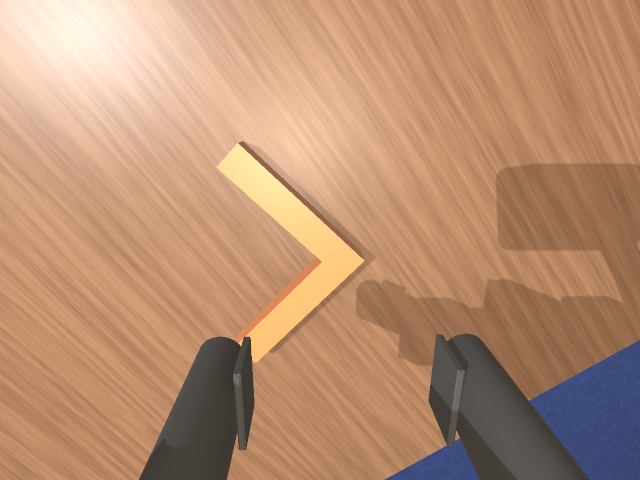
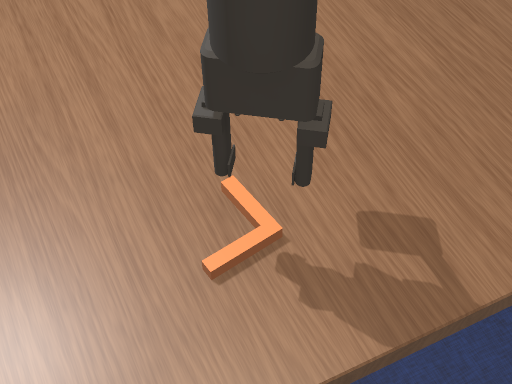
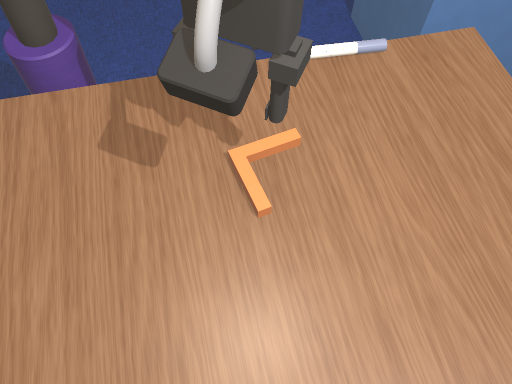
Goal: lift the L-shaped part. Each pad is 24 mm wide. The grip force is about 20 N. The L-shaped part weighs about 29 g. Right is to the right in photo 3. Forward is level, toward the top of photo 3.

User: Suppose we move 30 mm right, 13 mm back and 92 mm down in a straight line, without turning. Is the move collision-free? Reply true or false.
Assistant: false
